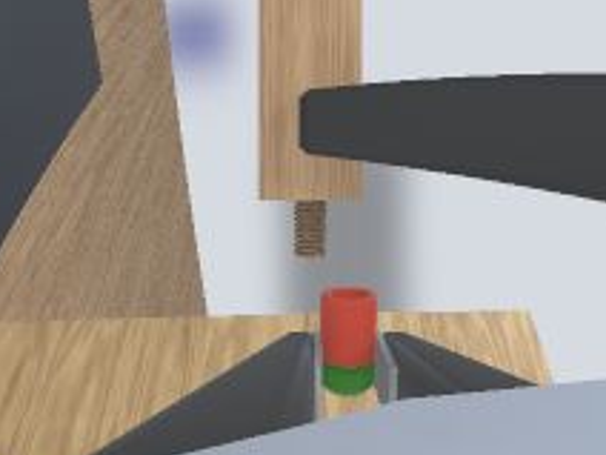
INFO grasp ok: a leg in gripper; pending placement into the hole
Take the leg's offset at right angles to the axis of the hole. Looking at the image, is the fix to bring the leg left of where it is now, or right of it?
The fix is to bring it right.

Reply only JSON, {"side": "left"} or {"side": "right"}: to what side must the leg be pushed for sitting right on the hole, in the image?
{"side": "right"}

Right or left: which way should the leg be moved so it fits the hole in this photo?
right
